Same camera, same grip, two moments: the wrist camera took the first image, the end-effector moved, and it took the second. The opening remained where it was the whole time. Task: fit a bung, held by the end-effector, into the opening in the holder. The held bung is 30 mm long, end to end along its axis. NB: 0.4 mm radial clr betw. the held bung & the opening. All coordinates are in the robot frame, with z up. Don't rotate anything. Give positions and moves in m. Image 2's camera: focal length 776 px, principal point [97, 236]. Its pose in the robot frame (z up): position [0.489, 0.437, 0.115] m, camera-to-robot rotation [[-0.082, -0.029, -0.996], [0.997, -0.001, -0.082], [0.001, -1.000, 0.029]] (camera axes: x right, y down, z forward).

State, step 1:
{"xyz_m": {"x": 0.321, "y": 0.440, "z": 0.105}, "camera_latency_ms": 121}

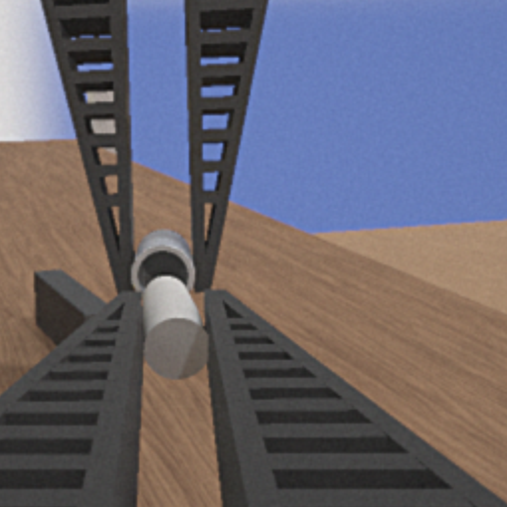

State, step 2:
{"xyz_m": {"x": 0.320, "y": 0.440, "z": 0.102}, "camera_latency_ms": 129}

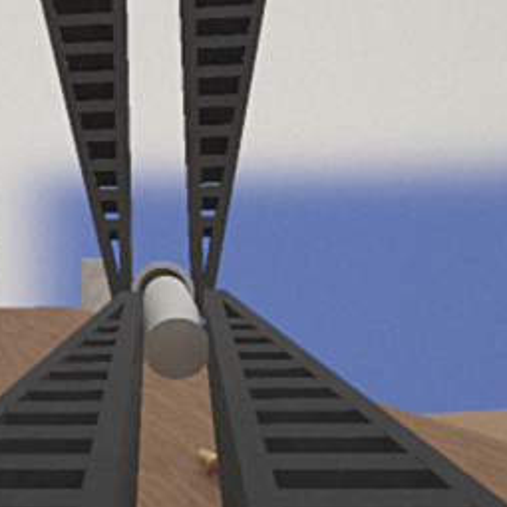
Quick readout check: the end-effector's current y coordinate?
0.440 m
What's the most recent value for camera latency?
129 ms
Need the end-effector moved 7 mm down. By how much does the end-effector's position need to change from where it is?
{"x": 0.000, "y": 0.000, "z": -0.007}
